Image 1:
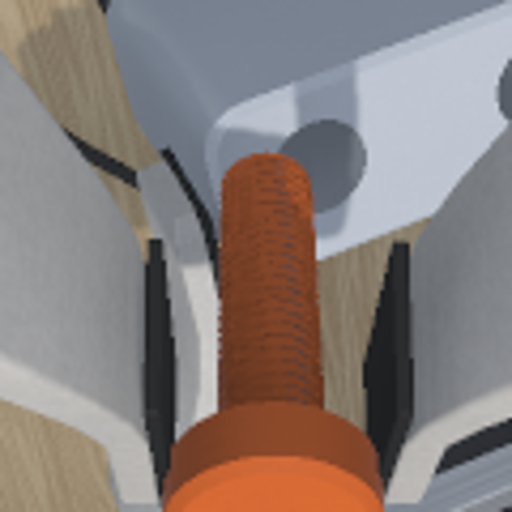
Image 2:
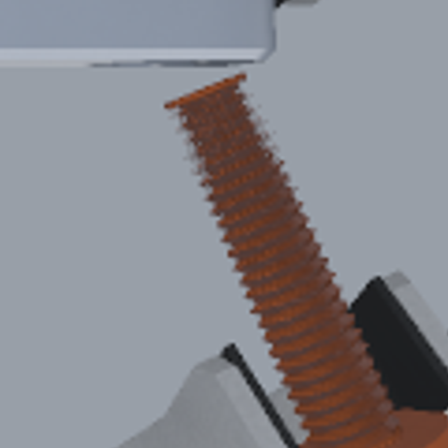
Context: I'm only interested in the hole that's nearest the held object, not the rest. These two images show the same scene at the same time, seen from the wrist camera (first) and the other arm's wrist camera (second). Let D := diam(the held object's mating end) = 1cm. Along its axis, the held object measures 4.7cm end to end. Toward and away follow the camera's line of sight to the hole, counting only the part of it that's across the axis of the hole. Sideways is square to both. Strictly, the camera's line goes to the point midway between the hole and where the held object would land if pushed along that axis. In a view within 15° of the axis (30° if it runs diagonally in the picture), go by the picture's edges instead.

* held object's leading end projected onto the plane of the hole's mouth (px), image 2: [203, 64]
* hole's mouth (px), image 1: [319, 168]
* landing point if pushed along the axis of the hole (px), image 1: [258, 177]
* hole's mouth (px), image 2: [144, 64]
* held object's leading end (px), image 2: [203, 88]
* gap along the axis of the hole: 2.6 mm
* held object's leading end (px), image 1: [266, 188]
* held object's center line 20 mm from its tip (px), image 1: [269, 316]
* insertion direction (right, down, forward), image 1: [-0.36, -0.60, 0.71]

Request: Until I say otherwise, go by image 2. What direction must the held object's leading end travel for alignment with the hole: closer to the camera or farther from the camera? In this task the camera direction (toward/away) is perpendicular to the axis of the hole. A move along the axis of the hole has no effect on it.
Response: closer

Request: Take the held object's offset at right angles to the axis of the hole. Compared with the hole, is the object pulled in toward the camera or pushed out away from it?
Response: Pushed out
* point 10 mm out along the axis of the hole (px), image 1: [355, 211]

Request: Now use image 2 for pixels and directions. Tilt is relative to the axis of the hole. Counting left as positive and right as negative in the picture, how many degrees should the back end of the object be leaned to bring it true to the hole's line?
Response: 22°

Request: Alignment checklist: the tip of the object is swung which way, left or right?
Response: left
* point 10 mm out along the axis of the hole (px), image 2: [146, 156]

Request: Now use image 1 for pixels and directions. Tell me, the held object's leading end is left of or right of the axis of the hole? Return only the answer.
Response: left

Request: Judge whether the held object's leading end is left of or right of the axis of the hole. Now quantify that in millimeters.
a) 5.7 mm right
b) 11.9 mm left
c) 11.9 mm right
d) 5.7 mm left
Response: d
